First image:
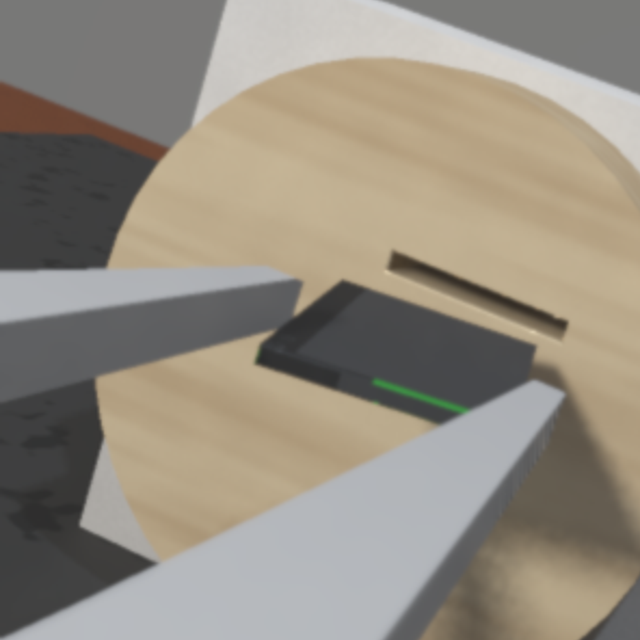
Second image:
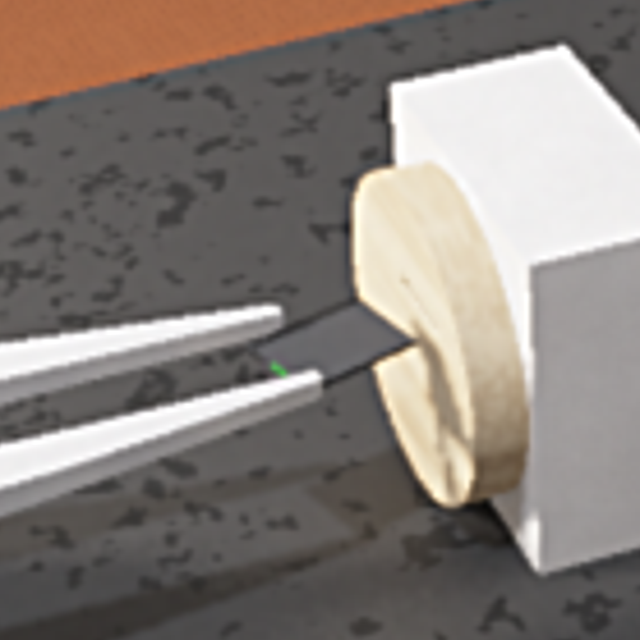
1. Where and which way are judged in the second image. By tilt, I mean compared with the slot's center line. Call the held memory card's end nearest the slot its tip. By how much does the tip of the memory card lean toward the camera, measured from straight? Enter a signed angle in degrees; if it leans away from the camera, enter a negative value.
-13°
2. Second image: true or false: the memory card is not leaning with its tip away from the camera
false
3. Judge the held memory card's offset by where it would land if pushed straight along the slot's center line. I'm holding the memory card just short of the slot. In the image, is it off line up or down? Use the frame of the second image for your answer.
down
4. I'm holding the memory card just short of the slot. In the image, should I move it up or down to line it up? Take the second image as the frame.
up
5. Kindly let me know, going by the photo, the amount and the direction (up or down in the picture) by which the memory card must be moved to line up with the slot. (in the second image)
Up, 2 mm
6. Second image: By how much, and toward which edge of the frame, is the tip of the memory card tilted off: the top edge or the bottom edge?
9° toward the top edge
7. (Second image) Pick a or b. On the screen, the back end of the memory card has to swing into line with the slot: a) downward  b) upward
b
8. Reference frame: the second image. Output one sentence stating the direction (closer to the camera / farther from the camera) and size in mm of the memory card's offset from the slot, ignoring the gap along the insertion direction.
The memory card is 2 mm farther from the camera.
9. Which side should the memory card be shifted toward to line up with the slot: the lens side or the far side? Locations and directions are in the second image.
the lens side
